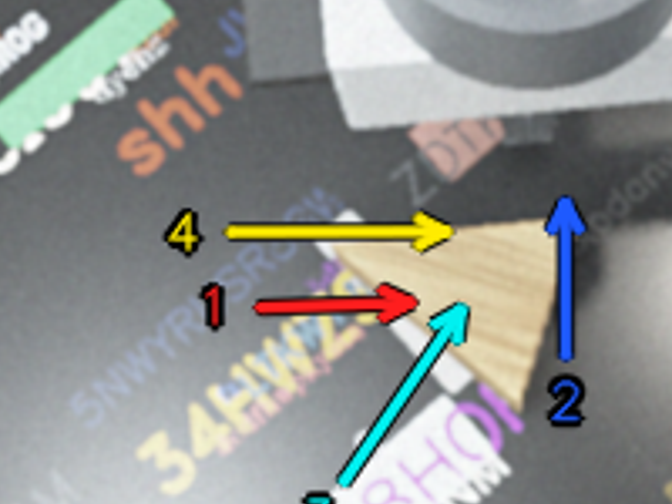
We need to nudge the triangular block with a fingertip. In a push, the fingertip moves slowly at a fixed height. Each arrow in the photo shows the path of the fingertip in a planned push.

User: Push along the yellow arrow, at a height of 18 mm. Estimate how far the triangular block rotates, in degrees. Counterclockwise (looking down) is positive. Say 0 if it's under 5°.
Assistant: 0
